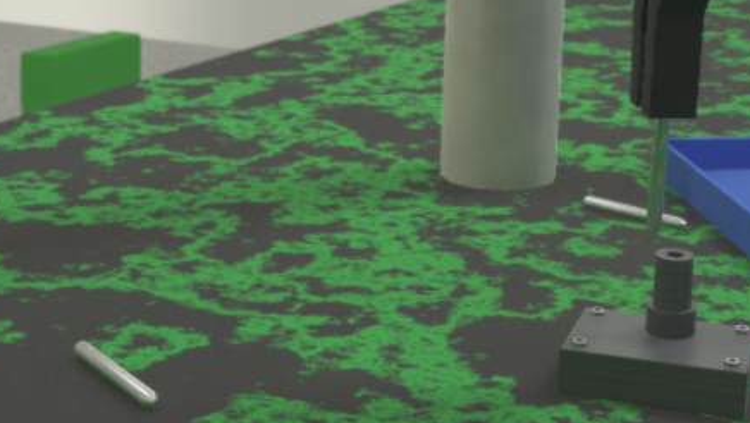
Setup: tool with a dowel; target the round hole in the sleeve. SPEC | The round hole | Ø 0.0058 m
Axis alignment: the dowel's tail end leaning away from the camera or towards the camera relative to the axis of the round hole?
Towards

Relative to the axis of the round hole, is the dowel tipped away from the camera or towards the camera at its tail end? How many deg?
Towards, 6.2°

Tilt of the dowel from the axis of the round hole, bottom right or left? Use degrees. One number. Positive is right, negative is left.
-1.4
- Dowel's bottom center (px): (653, 232)
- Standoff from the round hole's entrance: 5 mm
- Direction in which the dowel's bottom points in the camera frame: [-0.05, 0.96, 0.27]
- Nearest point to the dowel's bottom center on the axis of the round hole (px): (675, 239)
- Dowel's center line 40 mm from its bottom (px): (662, 123)
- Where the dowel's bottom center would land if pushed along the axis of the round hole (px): (652, 246)

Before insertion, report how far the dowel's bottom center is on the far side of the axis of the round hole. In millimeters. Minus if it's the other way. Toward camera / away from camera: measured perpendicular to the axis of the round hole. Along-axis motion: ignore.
6
